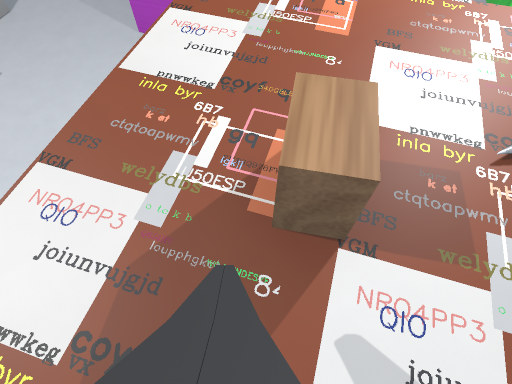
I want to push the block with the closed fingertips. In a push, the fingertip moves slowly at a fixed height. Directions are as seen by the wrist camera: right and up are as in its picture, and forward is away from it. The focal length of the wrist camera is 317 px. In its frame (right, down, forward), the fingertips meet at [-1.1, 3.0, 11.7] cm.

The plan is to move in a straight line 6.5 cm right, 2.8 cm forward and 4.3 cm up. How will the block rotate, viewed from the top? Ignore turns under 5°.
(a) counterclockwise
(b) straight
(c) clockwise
a

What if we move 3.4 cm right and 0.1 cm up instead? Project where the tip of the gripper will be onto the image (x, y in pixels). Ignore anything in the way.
[315, 269]

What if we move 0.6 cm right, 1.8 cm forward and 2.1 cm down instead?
[243, 312]
